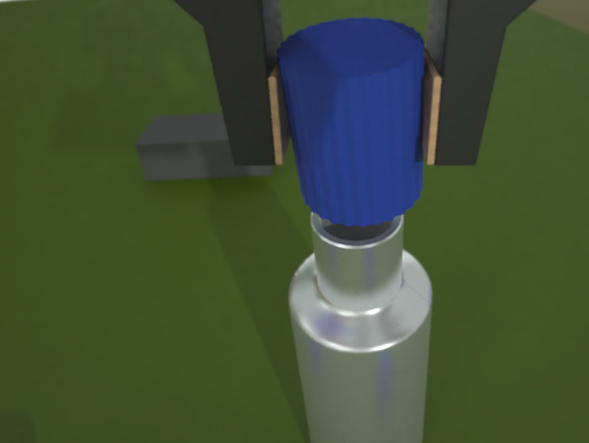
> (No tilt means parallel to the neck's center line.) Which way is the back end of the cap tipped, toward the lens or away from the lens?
Toward the lens

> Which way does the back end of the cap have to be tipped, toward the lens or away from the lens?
Away from the lens

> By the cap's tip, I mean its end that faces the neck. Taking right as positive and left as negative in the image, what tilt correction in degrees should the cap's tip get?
-2°

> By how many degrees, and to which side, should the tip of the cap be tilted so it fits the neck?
2° to the left

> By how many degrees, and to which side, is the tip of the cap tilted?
2° to the right

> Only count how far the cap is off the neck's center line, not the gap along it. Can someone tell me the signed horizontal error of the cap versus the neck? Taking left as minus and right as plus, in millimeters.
+1.3 mm

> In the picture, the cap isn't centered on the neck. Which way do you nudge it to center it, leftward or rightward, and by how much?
Leftward, 1.3 mm

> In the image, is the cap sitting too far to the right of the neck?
Yes
